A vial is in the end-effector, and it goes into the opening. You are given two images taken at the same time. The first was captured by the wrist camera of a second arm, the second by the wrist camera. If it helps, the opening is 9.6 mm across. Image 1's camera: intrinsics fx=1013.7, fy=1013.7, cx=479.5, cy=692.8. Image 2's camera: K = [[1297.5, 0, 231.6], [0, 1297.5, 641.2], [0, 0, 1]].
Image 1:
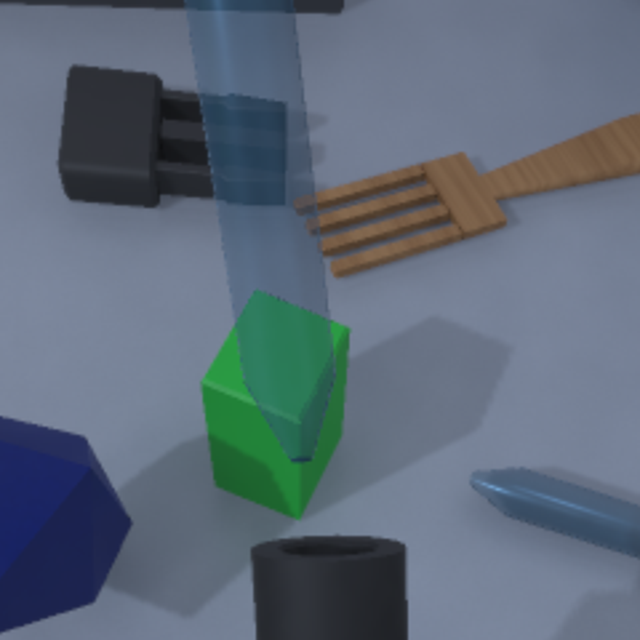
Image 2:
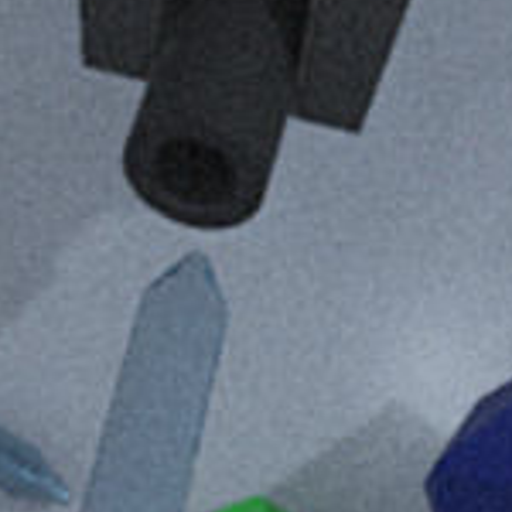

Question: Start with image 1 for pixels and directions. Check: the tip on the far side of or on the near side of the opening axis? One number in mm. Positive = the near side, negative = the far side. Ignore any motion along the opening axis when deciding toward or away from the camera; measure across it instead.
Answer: -3
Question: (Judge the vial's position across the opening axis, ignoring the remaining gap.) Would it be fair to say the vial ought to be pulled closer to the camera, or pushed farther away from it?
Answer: pulled
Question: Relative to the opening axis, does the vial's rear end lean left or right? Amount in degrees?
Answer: Left, 5 degrees
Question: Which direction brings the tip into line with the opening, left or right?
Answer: Right
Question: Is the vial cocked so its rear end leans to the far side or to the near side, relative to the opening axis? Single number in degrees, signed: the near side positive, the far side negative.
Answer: 9
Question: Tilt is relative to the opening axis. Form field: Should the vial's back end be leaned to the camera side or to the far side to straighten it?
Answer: The back end should be leaned 9° to the far side.
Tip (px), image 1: (301, 459)
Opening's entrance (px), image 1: (329, 547)
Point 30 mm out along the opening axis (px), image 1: (315, 227)
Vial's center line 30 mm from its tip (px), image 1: (255, 122)
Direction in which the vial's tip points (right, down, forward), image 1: [0.05, 0.89, 0.46]
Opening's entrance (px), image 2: (193, 176)
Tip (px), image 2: (197, 259)
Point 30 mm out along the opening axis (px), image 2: (117, 406)
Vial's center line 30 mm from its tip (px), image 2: (142, 474)
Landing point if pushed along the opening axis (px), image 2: (216, 197)
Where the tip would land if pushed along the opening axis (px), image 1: (305, 543)
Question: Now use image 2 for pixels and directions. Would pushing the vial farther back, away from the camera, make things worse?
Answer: Yes
